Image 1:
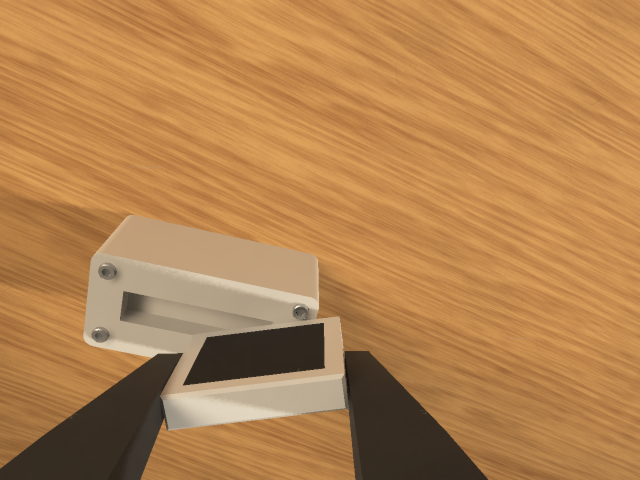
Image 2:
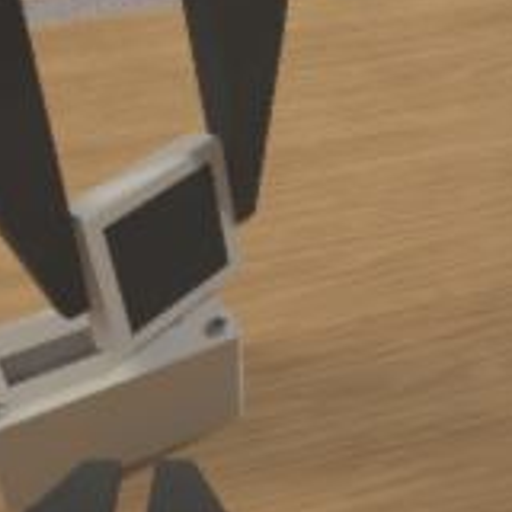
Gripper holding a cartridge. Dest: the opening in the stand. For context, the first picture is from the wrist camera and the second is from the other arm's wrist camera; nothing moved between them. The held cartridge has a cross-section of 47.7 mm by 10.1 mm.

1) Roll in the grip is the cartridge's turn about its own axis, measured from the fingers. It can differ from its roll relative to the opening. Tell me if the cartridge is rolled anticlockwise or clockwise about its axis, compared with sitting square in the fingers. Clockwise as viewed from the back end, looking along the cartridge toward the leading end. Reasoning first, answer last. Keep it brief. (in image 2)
Across its leading end, its midline runs from (111, 354) to (228, 266)
Square in the fingers, that would run from (105, 350) to (235, 269)
So it's rolled about 7° anticlockwise
=> Anticlockwise

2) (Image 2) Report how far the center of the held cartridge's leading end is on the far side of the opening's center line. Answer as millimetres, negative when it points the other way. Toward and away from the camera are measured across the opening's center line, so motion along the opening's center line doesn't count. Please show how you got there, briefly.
Image 2: leading end at (173, 308), opening at (91, 340)
Image 1: leading end at (269, 338), opening at (197, 321)
Let g be the gap along the axis, d the offset away from image 2's camera, and s the offset to the right in image 2
s ≈ 23.0 mm
In image 2 it looks 4.3 mm out along the axis: 0.72 g + 0.69 d - 0.05 s = 4.3
In image 1 it looks -1.8 mm out along the axis: 0.55 g - 0.83 d + 0.13 s = -1.8
Solving: g = 1.2 mm, d = 6.6 mm
=> 6.6

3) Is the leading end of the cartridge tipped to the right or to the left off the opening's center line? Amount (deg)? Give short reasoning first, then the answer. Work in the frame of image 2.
Leading end at (173, 308)
30 mm back along its center line: (150, 213)
If it were straight, that would be at (164, 220)
The difference has a component of 12.1 px to the left
At about 3.97 px/mm, that's 12.1 / 3.97 = 3.0 mm
Its back end leans asin(3.0 / 30) = 6° that way, so its leading end points to the right
=> 6° right

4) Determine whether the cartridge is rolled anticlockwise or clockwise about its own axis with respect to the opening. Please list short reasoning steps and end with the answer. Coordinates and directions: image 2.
Across its leading end, its midline runs from (111, 354) to (228, 266)
Matched to the opening, that would run from (95, 340) to (246, 277)
So it's rolled about 21° anticlockwise
=> Anticlockwise

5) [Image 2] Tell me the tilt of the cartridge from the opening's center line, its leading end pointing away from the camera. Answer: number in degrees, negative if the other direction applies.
-8

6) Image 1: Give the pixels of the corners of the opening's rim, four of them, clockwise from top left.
(123, 291), (274, 322), (267, 350), (119, 320)

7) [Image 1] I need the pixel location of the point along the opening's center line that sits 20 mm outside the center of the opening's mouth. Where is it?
(184, 357)

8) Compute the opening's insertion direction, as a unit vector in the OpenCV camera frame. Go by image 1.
[-0.01, -0.39, 0.92]

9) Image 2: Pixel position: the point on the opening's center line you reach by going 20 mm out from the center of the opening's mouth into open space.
(80, 284)

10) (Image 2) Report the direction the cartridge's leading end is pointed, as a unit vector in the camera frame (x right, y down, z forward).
[0.16, 0.81, 0.56]

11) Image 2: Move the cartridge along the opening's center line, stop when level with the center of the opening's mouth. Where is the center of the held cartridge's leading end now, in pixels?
(173, 311)

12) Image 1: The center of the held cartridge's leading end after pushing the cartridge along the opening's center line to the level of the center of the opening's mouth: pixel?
(269, 336)
